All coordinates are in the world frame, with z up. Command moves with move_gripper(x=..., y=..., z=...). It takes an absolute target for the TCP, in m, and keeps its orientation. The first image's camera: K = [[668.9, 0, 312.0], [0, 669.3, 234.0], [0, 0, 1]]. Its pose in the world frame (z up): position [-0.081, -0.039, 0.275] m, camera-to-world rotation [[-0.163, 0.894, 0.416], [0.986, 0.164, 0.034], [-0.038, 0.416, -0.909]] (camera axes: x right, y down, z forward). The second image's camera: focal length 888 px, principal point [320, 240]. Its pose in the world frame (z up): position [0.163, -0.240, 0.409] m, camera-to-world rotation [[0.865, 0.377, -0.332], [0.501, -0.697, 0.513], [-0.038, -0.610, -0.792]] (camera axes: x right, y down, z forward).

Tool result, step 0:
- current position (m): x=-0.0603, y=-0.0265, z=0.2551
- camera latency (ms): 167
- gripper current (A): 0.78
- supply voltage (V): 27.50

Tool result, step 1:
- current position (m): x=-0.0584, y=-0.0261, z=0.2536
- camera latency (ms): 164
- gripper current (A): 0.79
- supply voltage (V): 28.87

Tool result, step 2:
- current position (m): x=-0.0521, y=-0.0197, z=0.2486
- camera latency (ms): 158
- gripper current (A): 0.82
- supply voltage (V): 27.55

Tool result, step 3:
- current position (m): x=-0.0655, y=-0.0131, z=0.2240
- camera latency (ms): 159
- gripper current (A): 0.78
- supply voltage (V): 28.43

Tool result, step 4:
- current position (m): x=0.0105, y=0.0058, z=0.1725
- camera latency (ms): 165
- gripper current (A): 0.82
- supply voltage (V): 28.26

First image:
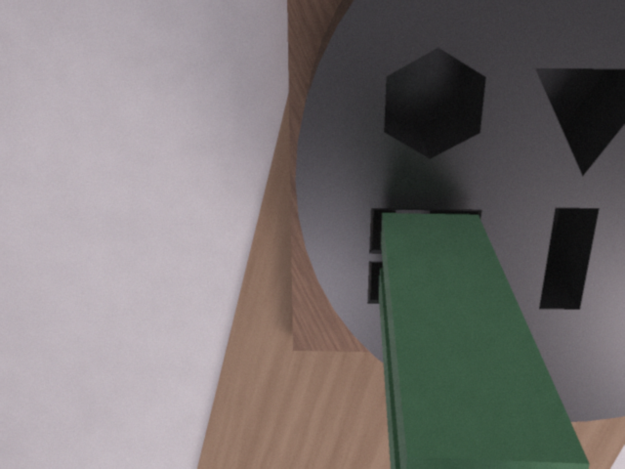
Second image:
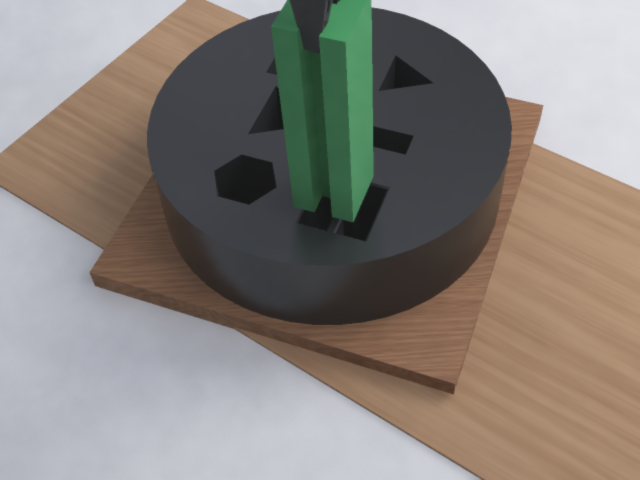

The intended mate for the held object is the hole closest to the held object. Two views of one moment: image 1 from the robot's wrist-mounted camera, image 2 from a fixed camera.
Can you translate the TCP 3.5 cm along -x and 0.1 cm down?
move_gripper(x=-0.0245, y=0.0058, z=0.1715)
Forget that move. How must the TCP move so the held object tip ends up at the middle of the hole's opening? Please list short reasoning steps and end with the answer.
Now at x=0.0105, y=0.0058, z=0.1725
Move by x=0.0047, y=0.0006, z=-0.0084
x: 0.0105 + 0.0047 = 0.0152
y: 0.0058 + 0.0006 = 0.0064
z: 0.1725 - 0.0084 = 0.1641
=> move_gripper(x=0.0152, y=0.0064, z=0.1641)
